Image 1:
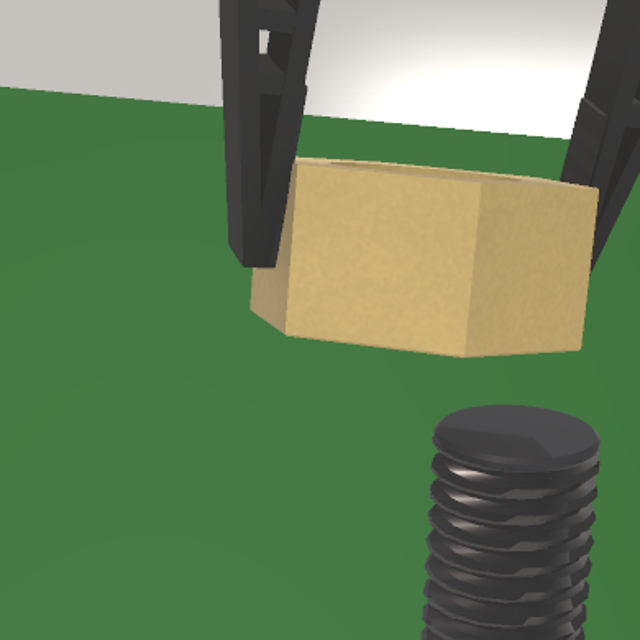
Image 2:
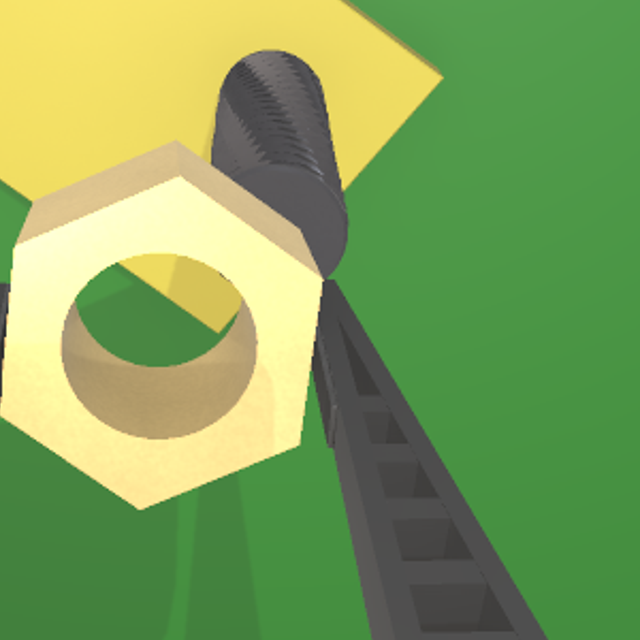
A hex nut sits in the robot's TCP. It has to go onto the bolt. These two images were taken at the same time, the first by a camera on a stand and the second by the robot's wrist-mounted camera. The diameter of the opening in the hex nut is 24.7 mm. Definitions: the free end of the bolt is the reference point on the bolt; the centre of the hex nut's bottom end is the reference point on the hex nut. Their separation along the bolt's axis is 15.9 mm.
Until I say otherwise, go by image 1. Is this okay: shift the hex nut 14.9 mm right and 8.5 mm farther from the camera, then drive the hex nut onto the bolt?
No. Tilt the hex nut's back end 2 degrees left and 9 degrees closer to the camera, pivoting on its leading end. Then make that move, and guide it straight on.
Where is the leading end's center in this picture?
[411, 330]
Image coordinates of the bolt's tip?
[517, 430]
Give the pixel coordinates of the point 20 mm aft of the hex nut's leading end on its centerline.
[425, 174]
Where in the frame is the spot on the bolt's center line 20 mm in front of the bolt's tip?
[527, 289]
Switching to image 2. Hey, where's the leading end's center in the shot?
[158, 287]
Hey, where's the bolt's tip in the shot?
[275, 234]
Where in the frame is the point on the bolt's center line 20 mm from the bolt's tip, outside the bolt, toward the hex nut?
[276, 297]
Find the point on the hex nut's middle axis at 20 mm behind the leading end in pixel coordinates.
[159, 346]
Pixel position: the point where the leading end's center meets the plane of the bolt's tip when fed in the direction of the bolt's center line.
[168, 238]
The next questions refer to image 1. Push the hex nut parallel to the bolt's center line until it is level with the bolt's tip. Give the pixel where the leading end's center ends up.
[406, 445]
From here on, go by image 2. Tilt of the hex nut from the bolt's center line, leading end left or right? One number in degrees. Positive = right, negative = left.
-5
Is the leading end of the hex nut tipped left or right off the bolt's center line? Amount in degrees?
left, 5 degrees
